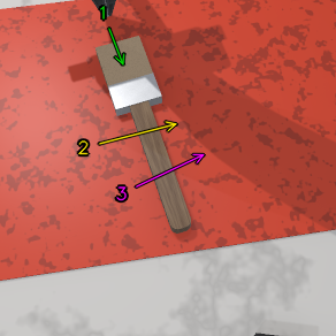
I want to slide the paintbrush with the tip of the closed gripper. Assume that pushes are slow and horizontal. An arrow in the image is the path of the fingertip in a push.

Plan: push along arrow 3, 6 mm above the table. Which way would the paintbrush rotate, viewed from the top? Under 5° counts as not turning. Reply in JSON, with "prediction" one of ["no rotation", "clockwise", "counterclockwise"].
{"prediction": "counterclockwise"}
